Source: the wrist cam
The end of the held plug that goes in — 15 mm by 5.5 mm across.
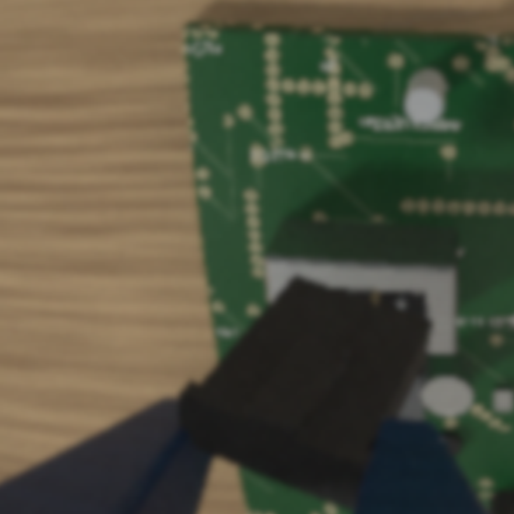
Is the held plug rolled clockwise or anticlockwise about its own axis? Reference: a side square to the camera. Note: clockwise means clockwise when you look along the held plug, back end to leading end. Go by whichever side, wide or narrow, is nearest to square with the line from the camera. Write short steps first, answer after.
Across its leading end, its midline runs from (293, 293) to (430, 339)
Square to the camera, that would run from (299, 276) to (423, 356)
So it's rolled about 19° anticlockwise
Final answer: anticlockwise

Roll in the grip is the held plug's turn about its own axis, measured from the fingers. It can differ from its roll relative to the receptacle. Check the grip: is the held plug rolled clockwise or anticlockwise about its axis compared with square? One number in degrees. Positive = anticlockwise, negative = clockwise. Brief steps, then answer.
Across its leading end, its midline runs from (293, 293) to (430, 339)
Square in the fingers, that would run from (294, 308) to (431, 324)
So it's rolled about 15° clockwise
Final answer: -15

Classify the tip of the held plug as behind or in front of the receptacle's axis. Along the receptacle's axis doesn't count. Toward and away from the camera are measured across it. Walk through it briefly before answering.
Leading end at (360, 317), receptacle at (359, 309)
Gap along the axis ≈ 8.2 mm
Pushed straight in, it lands at (370, 277)
Its miss has a component of 34.0 px toward the viewer
Scale that way ≈ 7.3 px/mm
Offset = 34.0 / 7.3 = 4.7 mm
Final answer: in front

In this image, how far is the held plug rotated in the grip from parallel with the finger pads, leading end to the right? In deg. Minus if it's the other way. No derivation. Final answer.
+8

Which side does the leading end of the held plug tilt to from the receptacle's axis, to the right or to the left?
right

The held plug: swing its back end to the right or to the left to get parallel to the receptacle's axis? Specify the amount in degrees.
12° right

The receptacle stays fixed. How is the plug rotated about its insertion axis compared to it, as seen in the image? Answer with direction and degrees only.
clockwise 10 degrees

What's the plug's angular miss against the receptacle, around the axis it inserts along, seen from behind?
10 degrees clockwise
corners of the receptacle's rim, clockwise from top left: (291, 283), (427, 291), (428, 333), (295, 325)
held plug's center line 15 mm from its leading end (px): (304, 401)
